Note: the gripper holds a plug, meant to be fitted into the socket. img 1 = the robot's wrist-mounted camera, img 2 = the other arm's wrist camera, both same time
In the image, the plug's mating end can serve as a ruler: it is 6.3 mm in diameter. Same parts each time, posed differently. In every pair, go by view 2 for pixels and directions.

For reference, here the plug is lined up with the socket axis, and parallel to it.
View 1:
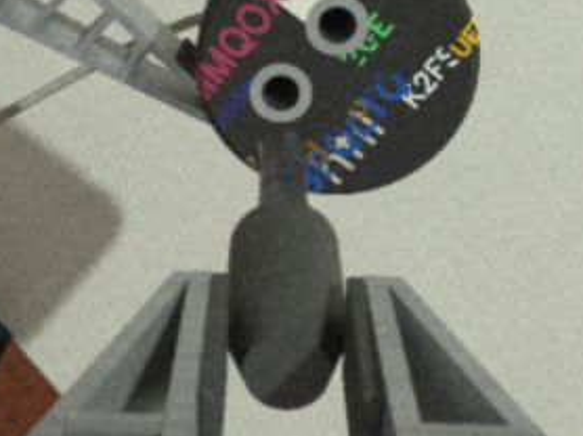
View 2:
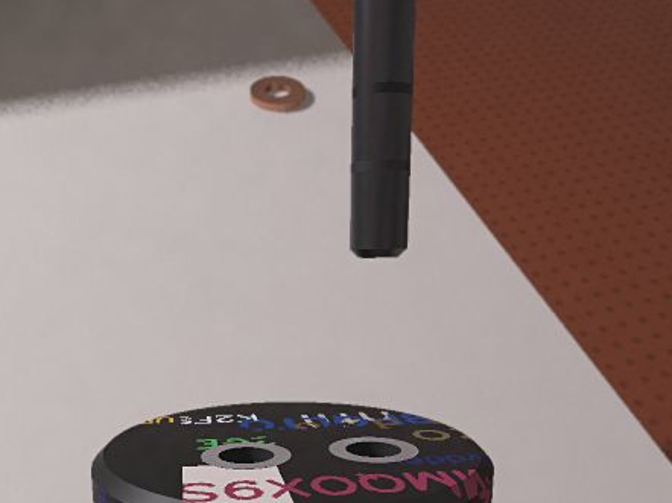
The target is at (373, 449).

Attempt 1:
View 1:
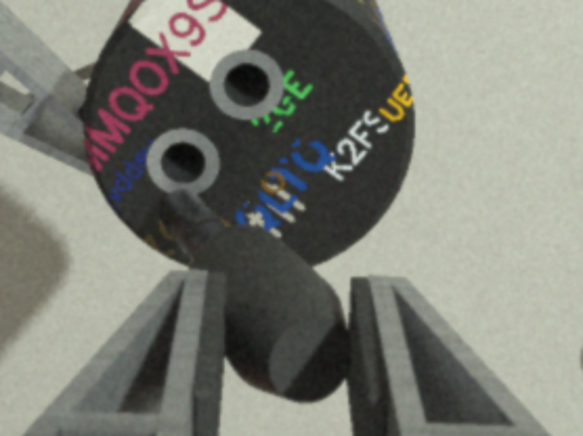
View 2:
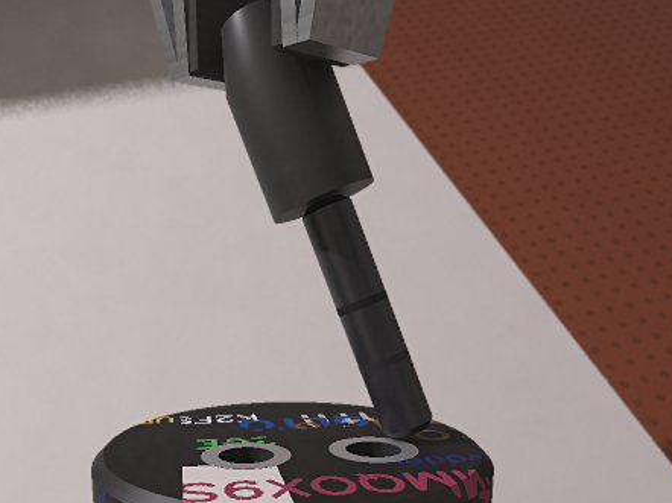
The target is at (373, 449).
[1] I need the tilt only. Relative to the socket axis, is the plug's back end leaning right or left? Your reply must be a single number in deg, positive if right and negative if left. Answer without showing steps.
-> -22

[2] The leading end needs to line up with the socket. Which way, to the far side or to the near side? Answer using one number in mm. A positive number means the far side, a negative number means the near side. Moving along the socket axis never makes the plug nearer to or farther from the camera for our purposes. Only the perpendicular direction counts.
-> -5.3

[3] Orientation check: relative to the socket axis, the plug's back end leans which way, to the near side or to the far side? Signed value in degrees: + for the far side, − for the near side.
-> +2
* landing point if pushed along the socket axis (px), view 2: (410, 438)
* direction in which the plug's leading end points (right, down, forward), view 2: [0.37, 0.92, 0.10]

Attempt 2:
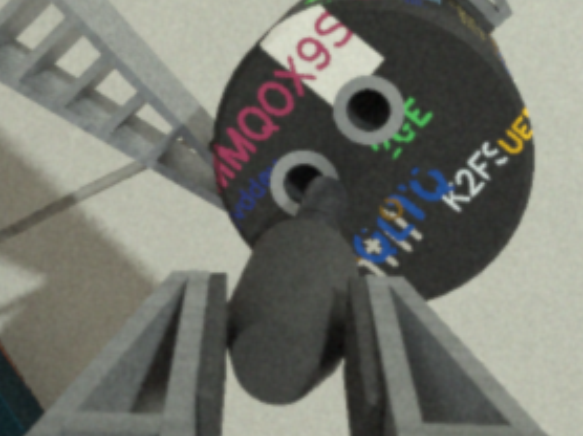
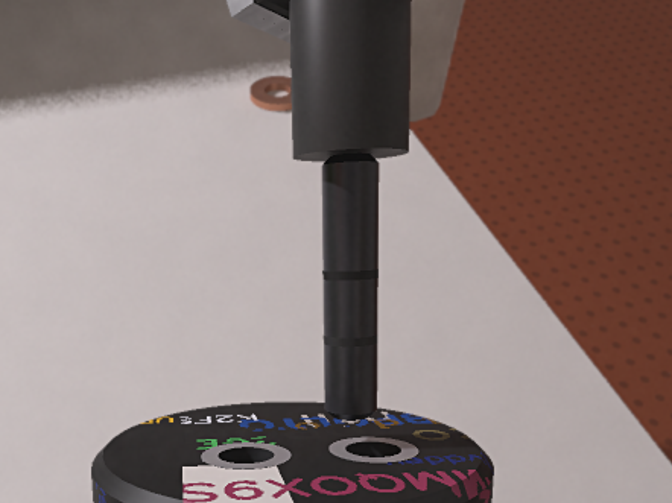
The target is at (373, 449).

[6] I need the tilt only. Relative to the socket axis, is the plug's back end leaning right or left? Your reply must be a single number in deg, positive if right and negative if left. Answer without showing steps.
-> -1

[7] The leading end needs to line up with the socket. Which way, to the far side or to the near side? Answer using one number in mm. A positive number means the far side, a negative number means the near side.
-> -2.4

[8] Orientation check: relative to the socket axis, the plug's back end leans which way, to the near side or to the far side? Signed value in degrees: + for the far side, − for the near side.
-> -1
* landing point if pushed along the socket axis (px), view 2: (350, 443)
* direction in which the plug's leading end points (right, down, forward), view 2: [0.04, 0.97, 0.24]

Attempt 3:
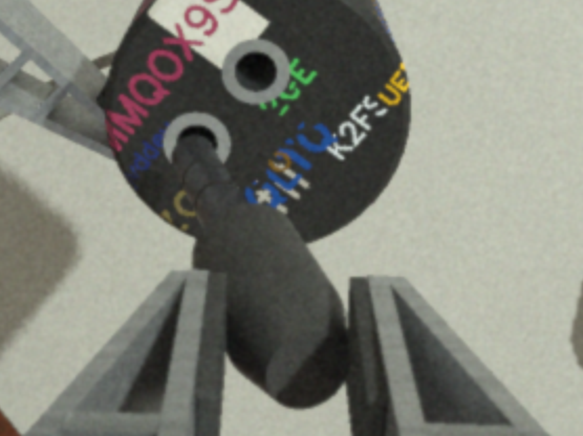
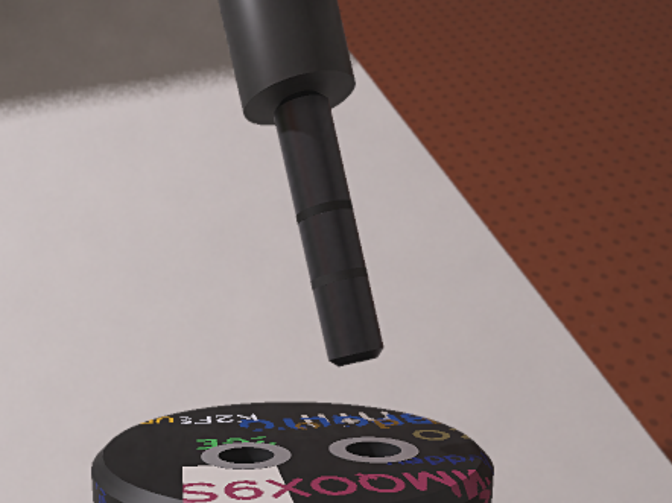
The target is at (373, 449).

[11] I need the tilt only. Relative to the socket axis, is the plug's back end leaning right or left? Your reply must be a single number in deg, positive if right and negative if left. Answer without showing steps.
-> -14

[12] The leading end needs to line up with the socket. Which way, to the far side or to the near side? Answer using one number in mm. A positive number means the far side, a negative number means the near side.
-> +2.5

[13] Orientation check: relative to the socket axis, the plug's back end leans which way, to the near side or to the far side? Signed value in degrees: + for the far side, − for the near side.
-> +10
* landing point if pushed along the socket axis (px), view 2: (356, 455)
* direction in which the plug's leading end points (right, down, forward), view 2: [0.22, 0.98, 0.02]
